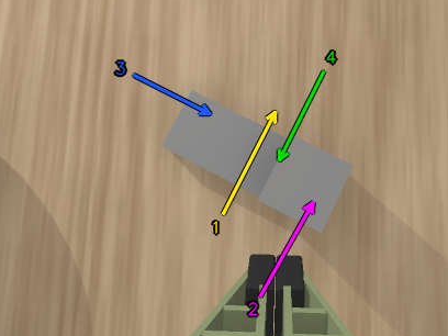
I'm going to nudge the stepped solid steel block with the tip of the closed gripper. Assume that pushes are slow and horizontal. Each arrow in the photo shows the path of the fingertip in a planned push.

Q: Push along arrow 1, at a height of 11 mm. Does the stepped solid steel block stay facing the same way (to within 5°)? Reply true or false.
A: false
